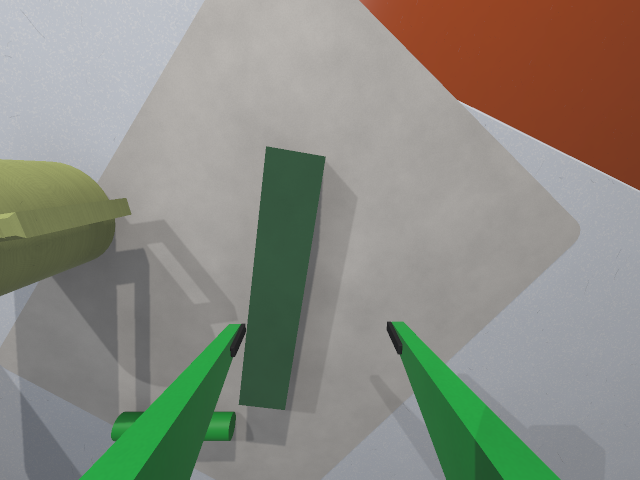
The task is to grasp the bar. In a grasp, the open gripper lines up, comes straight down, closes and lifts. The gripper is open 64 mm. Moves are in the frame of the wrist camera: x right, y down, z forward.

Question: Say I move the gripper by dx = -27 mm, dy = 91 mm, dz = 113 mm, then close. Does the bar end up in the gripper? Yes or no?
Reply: No

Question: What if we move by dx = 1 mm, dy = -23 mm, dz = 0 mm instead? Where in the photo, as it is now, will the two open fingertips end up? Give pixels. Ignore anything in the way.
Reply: (247, 277) and (388, 276)

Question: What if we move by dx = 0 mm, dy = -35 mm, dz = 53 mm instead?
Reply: (269, 246) and (365, 245)

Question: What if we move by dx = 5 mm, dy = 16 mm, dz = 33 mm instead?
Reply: (270, 335) and (380, 333)

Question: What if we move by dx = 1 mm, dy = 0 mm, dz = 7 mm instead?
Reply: (252, 322) and (384, 320)
